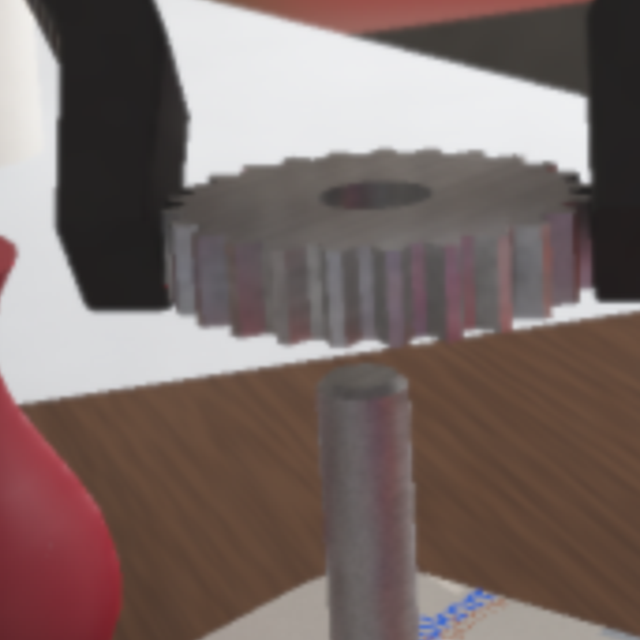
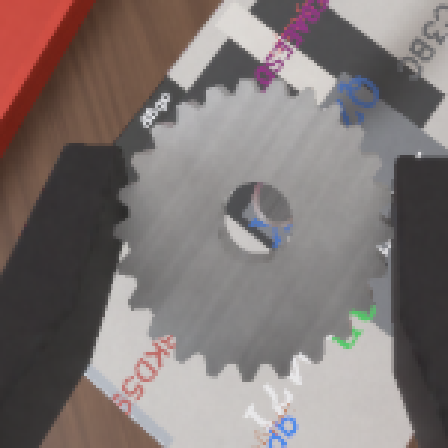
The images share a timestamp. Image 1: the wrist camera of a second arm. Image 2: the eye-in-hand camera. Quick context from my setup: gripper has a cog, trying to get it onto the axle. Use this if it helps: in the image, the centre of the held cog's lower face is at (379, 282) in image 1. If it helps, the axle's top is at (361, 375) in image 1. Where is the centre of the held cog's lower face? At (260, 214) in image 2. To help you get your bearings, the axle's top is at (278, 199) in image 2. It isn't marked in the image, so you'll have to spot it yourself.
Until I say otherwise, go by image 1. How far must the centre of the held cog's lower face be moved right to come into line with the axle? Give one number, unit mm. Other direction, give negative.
-2.0

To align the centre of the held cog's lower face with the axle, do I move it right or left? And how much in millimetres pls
left, 2.0 mm

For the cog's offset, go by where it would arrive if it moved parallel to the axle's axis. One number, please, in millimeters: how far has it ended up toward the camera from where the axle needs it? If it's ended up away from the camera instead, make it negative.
-0.8 mm

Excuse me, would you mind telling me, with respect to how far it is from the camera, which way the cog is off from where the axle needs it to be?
Too far from the camera
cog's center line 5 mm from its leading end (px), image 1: (376, 227)
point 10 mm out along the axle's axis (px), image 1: (355, 267)
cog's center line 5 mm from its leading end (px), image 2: (256, 219)
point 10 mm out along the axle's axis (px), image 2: (273, 208)
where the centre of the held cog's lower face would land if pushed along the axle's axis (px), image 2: (266, 205)
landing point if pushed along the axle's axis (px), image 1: (383, 371)
